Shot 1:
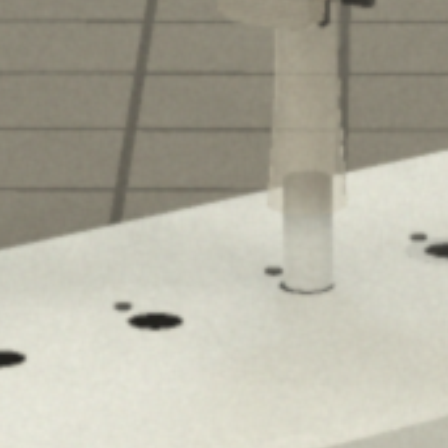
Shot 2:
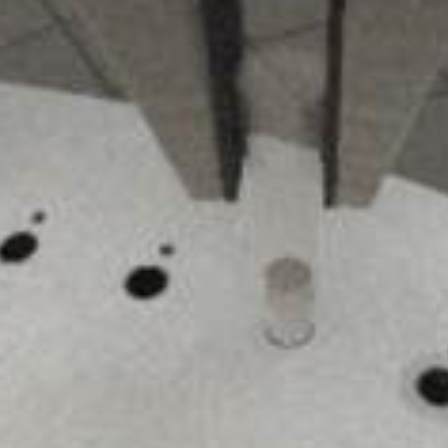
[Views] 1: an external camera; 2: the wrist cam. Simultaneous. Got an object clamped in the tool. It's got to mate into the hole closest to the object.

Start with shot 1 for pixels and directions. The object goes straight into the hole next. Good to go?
Yes. It's lined up and straight, so push it straight in.
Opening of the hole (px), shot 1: (306, 285)
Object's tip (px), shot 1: (308, 284)
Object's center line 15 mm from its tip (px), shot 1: (307, 154)
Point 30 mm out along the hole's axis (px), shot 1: (306, 24)
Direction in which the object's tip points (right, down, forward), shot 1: [0.01, 0.97, 0.26]
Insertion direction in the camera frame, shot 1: [0.01, 0.97, 0.26]
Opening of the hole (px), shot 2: (289, 328)
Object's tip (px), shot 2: (289, 328)
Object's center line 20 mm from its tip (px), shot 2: (287, 234)
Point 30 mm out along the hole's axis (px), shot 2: (286, 177)
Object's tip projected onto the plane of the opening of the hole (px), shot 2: (289, 329)
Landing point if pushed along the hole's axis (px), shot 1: (308, 285)
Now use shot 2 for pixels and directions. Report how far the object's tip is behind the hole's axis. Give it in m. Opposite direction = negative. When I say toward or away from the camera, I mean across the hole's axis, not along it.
-0.0002
